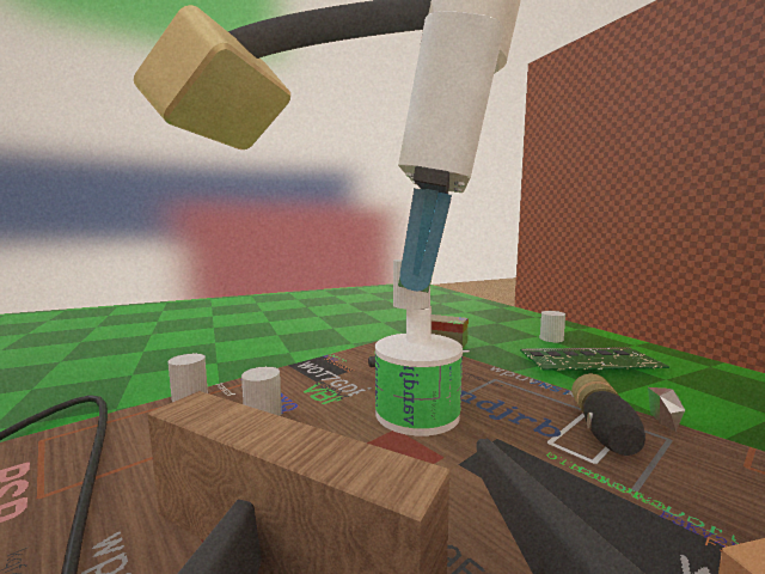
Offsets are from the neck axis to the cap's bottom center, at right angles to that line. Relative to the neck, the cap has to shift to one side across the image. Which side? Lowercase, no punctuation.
right
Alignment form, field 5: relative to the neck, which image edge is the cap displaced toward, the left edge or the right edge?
Left edge
